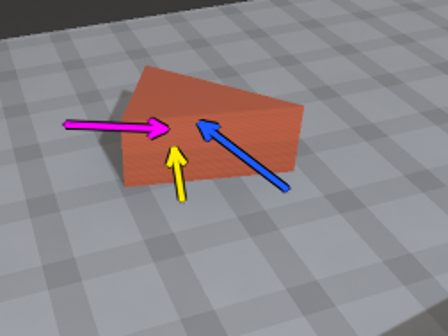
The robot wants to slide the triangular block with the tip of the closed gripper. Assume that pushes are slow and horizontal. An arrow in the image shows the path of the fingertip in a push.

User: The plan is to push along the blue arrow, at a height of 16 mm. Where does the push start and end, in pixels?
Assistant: From [286, 188] to [201, 124]

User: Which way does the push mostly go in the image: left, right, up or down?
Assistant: left

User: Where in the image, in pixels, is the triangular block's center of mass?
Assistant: [188, 129]

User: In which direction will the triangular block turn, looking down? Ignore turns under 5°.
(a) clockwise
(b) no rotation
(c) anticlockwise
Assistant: c
